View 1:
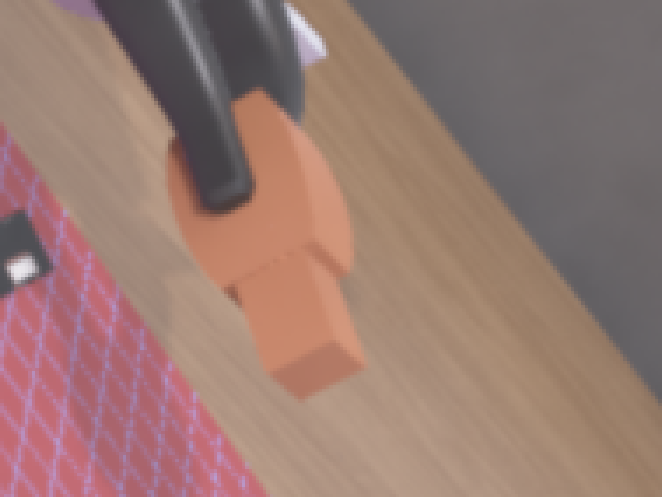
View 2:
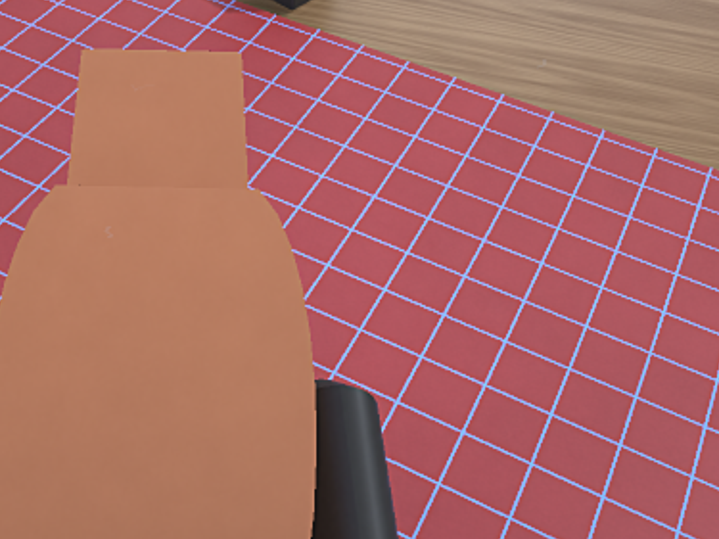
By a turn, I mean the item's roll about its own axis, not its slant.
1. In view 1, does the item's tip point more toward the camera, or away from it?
toward

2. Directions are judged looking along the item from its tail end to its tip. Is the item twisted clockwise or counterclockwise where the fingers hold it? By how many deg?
0°

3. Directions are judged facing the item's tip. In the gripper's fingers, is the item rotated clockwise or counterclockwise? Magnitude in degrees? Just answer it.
0°
